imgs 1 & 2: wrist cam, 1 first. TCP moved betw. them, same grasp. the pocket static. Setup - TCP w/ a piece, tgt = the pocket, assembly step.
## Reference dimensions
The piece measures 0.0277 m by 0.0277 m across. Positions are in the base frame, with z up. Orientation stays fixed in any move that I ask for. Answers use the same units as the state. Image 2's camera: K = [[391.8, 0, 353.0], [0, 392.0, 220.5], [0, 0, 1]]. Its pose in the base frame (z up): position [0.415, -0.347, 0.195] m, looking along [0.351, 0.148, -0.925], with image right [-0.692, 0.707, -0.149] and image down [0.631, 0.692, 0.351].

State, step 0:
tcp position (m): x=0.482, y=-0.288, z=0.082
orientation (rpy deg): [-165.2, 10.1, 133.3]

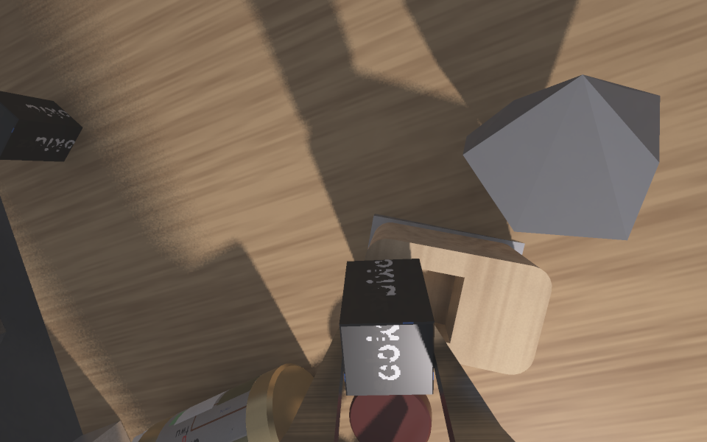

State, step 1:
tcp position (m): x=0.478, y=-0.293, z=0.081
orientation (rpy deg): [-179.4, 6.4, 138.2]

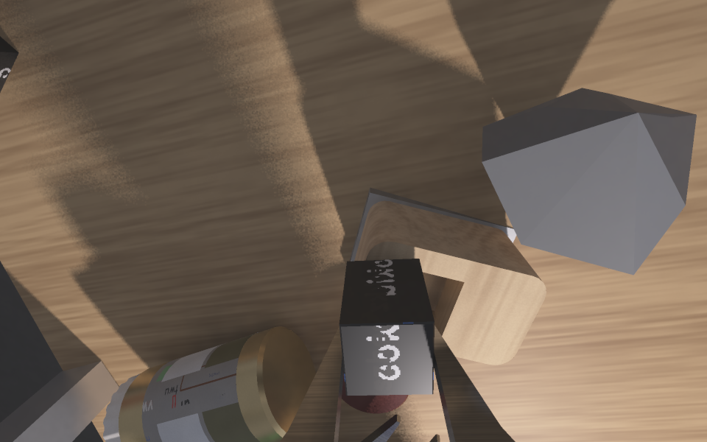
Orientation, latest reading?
[-179.4, 6.4, 138.2]
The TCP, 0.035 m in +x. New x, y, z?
x=0.513, y=-0.293, z=0.081
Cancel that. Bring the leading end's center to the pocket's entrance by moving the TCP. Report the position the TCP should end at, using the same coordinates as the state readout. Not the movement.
x=0.474, y=-0.277, z=0.075
